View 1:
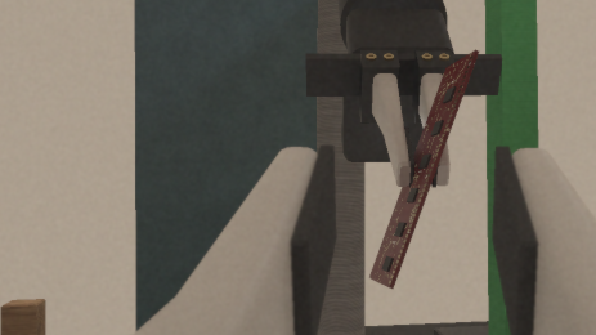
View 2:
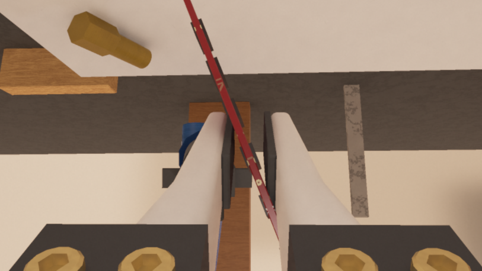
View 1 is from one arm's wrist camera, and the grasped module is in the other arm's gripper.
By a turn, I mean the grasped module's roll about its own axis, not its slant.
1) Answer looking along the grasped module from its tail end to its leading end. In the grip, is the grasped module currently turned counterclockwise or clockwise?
Counterclockwise
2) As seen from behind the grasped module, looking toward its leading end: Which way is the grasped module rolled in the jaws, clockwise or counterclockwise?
Counterclockwise
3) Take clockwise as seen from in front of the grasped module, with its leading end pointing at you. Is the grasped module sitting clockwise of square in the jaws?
Yes
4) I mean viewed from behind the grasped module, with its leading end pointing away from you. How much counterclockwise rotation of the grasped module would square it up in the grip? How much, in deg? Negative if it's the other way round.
-22
